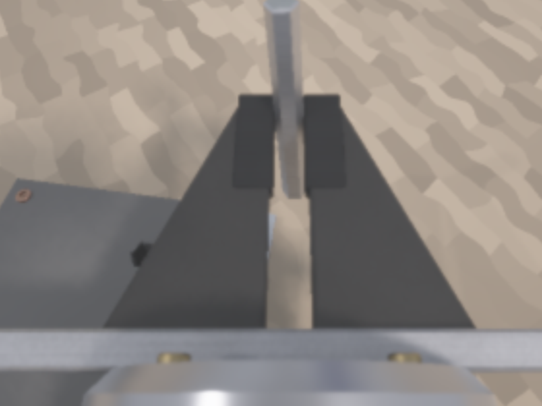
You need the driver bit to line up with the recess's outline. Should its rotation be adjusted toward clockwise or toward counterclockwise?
It should be adjusted toward clockwise.
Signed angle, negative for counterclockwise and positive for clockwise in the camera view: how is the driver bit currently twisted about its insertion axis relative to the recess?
-8°
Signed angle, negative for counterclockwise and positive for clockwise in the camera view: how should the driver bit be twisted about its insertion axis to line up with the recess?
8°
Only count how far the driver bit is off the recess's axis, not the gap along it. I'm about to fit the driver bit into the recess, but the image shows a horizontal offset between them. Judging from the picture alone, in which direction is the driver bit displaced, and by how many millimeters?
Right, 44 mm.
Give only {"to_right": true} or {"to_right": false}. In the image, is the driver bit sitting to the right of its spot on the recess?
{"to_right": true}
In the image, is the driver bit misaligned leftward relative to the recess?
No
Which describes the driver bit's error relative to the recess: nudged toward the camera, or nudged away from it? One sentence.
It's nudged away from the camera.
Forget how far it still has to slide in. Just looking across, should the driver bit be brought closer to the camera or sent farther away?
closer
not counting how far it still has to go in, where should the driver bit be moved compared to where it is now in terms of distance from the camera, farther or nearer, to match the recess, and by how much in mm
nearer, 6 mm
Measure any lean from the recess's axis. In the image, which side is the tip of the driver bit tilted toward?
Right
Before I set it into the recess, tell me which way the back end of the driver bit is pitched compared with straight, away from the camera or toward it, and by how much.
Away from the camera by 5°
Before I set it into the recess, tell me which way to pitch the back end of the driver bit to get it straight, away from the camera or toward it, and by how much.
Toward the camera by 5°
